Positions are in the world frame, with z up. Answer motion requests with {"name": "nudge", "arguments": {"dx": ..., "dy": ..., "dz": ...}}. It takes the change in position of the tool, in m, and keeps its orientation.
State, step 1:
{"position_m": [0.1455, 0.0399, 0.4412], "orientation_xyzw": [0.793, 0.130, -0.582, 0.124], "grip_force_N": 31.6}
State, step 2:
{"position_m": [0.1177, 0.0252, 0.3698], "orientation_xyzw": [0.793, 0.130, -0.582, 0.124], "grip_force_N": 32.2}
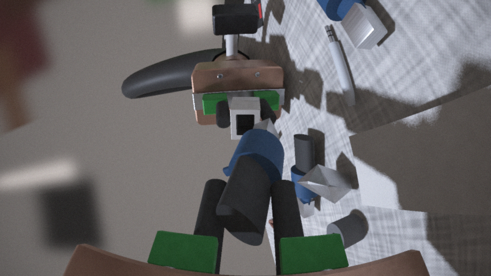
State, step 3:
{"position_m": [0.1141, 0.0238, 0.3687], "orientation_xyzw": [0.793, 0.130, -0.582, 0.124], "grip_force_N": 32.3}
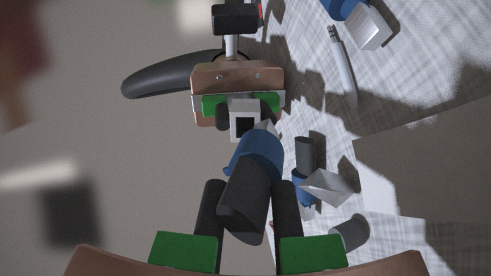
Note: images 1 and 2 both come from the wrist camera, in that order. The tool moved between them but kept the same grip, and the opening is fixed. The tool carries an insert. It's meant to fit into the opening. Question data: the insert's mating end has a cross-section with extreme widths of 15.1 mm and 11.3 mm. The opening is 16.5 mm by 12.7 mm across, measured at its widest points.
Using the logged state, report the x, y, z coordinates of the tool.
[0.1141, 0.0238, 0.3687]
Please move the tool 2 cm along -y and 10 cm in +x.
{"name": "nudge", "arguments": {"dx": 0.1000, "dy": -0.0200, "dz": 0.0000}}
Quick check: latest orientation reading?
[0.793, 0.130, -0.582, 0.124]
